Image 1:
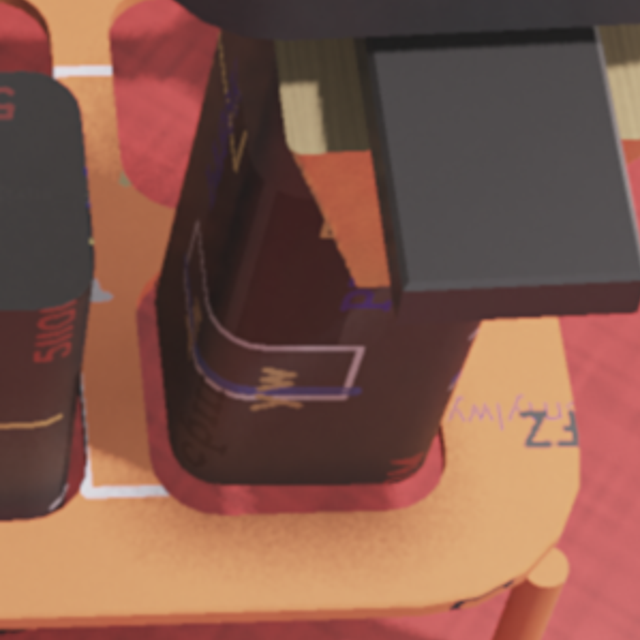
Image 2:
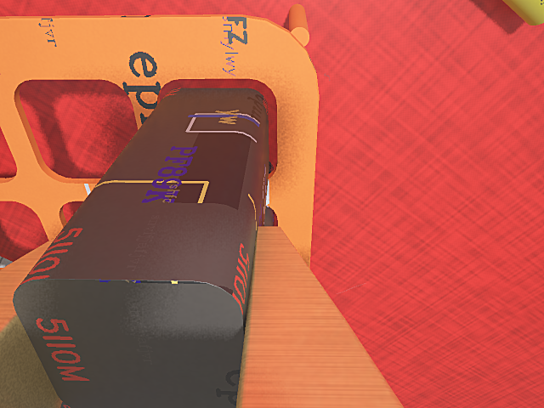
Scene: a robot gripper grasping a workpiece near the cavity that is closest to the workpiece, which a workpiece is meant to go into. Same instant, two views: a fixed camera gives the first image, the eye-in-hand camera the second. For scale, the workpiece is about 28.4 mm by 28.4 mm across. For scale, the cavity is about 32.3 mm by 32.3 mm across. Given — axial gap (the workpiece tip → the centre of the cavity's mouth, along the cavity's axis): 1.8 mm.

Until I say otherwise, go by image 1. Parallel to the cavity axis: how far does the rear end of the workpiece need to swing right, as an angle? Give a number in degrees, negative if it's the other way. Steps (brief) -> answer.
Tip at (290, 371)
20 mm back along its center line: (321, 273)
If it were straight, that would be at (312, 274)
The difference has a component of 8.6 px right
At about 9.68 px/mm, that's 8.6 / 9.68 = 0.9 mm
Its rear end leans asin(0.9 / 20) = 3° that way, so its tip points left
So: -3
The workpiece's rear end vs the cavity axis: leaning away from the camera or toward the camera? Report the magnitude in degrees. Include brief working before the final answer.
Tip at (290, 371)
20 mm back along its center line: (321, 273)
If it were straight, that would be at (312, 274)
The difference has a component of 3.6 px away from the camera
At about 8.04 px/mm, that's 3.6 / 8.04 = 0.4 mm
Its rear end leans asin(0.4 / 20) = 1° that way, so its tip points toward the camera
So: 1° away
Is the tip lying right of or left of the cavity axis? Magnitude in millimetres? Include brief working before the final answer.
Tip at (290, 371), cavity at (289, 382)
Gap along the axis ≈ 1.8 mm
Pushed straight in, it lands at (288, 379)
Its miss has a component of 1.5 px left
Scale that way ≈ 9.21 px/mm
Offset = 1.5 / 9.21 = 0.2 mm
So: 0.2 mm left
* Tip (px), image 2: (217, 138)
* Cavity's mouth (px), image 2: (219, 135)
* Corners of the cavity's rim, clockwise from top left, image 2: (152, 79), (276, 78), (277, 184), (171, 183)
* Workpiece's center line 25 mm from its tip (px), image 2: (201, 183)
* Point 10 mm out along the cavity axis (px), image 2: (214, 152)
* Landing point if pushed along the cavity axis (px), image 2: (218, 135)
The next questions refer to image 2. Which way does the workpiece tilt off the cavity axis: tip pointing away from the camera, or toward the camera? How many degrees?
2° away
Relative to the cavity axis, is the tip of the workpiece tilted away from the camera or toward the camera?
Away
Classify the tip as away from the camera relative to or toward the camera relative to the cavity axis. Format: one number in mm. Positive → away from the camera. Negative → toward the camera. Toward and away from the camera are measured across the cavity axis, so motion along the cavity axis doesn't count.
0.2
